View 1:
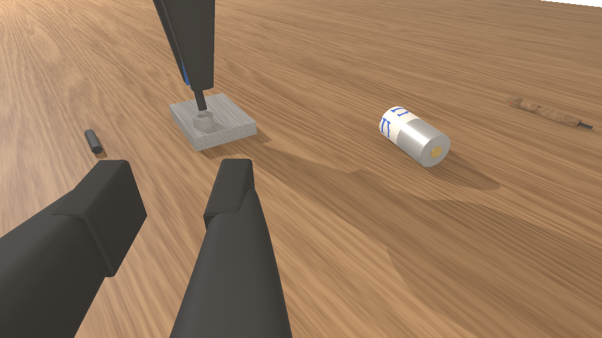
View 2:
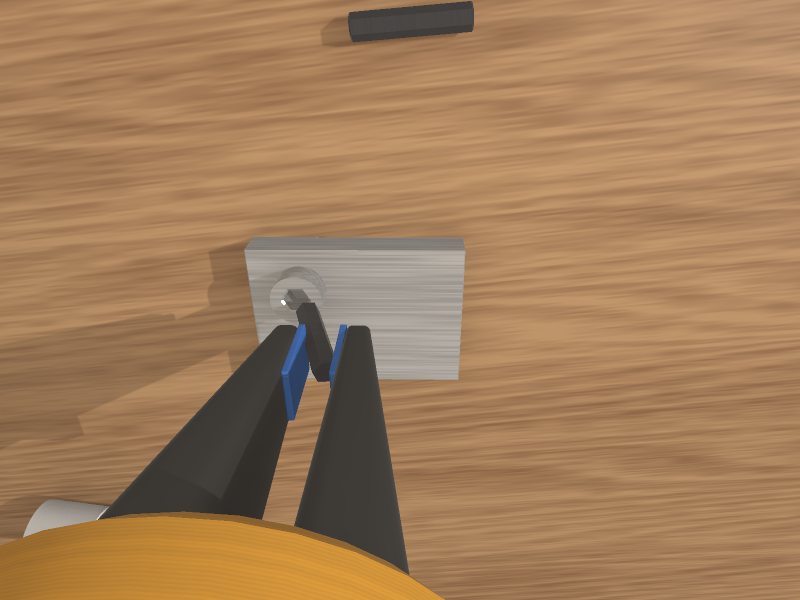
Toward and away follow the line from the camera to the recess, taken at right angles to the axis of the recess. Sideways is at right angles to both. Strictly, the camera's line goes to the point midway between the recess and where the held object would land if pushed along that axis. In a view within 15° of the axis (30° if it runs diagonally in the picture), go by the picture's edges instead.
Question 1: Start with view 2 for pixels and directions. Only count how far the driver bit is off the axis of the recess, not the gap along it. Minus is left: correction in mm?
-4.5 mm
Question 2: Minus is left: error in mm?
4.5 mm
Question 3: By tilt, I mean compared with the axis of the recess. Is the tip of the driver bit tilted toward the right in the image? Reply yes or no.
no
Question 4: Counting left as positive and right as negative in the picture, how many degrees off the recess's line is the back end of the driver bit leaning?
-17°
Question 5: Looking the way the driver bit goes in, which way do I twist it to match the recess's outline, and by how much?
Counterclockwise, 10°
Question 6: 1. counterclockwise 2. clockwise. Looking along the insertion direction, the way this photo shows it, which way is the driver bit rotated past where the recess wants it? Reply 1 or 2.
2
